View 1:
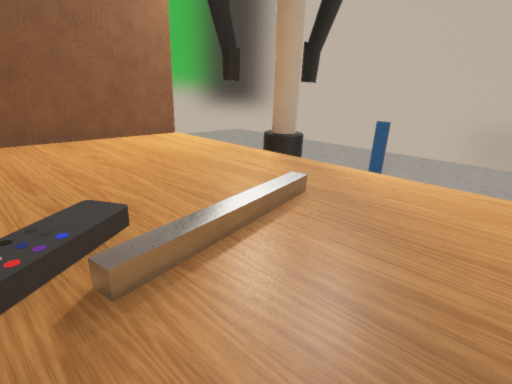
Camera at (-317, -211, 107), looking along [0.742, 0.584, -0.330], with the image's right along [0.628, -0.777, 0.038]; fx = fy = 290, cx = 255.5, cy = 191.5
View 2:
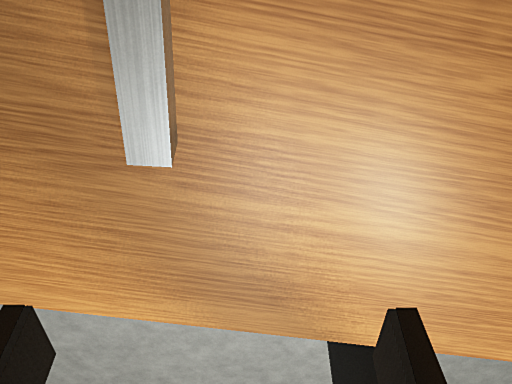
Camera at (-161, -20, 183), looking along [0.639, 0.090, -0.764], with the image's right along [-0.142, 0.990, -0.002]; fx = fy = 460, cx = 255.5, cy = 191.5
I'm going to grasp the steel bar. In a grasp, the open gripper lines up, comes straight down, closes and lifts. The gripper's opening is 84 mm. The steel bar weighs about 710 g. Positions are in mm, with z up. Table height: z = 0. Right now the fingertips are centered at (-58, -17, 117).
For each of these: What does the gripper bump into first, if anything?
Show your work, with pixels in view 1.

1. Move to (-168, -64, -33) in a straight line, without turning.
Path of the gripper's tip: (267, 81) to (225, 266)
Height above the table: 117 mm to -33 mm
After 151 mm, a finger hits the table at (191, 212).
Answer: The table
